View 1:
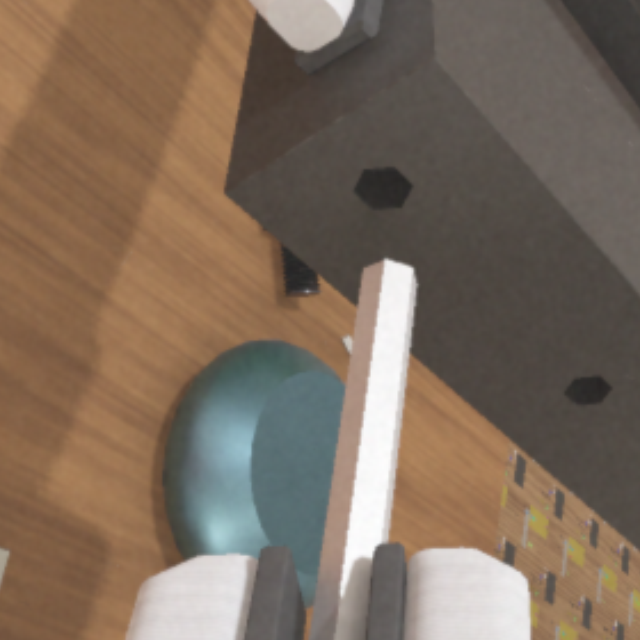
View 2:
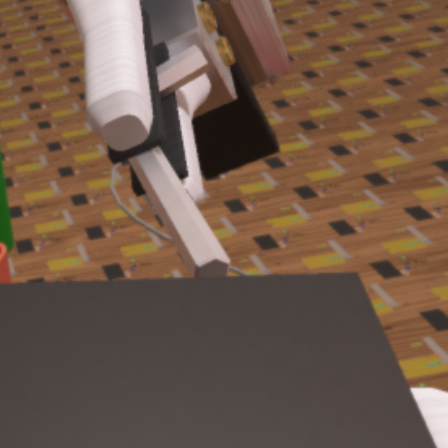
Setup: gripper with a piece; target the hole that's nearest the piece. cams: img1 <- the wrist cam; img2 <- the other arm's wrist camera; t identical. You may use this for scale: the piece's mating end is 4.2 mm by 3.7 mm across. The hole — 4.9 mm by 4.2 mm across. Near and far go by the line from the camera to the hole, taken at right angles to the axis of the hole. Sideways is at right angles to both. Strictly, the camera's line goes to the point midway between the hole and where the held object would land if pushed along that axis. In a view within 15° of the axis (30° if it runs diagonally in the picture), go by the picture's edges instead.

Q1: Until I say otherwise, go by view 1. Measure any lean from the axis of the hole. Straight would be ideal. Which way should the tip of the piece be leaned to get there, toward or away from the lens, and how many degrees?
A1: Away from the lens, 12°
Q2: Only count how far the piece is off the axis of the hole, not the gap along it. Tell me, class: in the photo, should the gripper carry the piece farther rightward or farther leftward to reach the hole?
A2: It should carry it farther leftward.
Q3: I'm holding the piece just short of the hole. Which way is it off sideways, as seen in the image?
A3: Right.
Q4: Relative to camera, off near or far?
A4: Far
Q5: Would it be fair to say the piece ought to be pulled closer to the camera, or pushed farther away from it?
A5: pulled
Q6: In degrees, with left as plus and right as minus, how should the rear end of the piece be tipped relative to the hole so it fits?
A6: -6°
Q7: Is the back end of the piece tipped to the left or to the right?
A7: left
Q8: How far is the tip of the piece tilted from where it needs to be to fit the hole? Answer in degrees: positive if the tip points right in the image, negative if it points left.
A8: +6°
